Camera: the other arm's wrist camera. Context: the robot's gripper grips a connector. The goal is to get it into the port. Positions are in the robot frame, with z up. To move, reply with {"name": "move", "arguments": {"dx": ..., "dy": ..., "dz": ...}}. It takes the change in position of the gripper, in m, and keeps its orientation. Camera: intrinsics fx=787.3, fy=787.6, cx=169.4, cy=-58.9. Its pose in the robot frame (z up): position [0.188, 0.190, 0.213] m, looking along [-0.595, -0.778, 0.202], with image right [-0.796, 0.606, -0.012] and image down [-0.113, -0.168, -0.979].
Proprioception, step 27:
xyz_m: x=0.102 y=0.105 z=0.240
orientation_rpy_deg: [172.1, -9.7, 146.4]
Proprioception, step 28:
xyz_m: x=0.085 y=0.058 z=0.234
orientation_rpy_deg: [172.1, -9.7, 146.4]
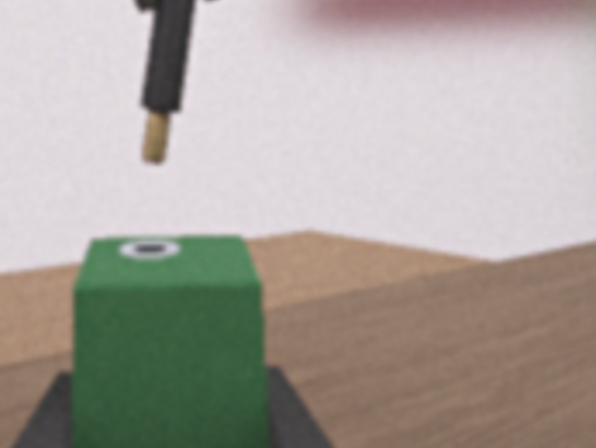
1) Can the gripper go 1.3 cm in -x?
{"name": "move", "arguments": {"dx": -0.013, "dy": 0.000, "dz": 0.000}}
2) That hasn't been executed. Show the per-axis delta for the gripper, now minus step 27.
x=-0.017 y=-0.047 z=-0.006
